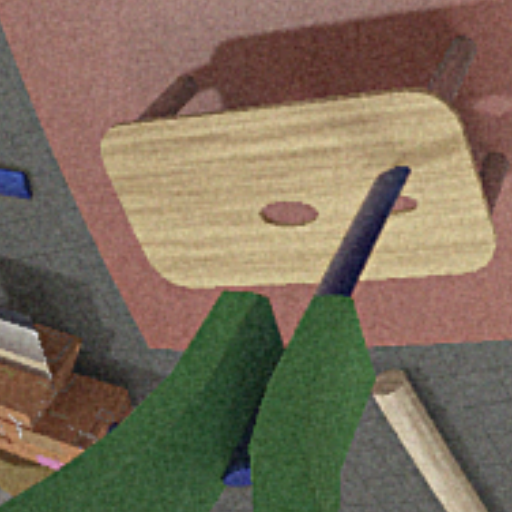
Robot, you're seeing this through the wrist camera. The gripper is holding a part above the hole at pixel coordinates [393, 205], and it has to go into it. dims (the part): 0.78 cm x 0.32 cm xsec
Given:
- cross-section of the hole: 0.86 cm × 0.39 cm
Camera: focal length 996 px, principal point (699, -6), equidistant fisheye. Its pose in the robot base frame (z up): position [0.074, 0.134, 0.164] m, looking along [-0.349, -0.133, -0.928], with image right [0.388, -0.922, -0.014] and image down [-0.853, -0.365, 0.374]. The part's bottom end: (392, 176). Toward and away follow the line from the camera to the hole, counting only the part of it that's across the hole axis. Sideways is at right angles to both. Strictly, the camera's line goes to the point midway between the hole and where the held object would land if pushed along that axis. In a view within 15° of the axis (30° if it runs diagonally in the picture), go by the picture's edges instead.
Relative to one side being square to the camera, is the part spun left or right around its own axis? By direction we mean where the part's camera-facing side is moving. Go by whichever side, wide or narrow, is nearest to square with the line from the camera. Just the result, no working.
right
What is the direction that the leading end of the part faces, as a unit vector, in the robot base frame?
[-0.03, 0.00, -1.00]
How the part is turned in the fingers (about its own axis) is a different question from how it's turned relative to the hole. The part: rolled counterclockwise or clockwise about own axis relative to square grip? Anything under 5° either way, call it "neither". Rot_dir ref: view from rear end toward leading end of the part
counterclockwise
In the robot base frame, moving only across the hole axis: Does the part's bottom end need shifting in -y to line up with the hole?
yes
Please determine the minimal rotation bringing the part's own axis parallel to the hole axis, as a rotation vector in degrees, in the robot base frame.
[0, -2, 0]
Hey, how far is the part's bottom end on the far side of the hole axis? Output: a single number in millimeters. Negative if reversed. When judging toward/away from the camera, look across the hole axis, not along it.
-8.4
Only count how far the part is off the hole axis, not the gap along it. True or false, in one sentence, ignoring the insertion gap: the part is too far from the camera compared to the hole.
False, it is not too far from the camera.
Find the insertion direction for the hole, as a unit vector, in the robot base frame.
[0.00, 0.00, -1.00]
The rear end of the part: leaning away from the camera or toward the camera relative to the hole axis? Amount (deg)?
toward, 2°
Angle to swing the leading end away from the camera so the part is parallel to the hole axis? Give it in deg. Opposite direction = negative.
-2
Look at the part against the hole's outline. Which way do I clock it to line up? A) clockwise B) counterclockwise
A
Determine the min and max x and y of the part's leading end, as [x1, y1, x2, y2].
[376, 166, 409, 186]
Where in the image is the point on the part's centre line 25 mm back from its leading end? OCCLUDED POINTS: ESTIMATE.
(346, 266)
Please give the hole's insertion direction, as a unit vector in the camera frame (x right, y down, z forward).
[0.01, -0.37, 0.93]
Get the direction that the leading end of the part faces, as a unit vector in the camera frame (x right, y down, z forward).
[0.00, -0.35, 0.94]
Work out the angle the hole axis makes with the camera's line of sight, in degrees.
39°
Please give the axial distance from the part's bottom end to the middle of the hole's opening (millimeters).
4.0 mm
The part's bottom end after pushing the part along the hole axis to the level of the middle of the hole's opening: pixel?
(399, 163)
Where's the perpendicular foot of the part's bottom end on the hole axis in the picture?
(387, 218)
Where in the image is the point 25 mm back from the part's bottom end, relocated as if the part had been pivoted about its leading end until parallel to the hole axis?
(344, 270)
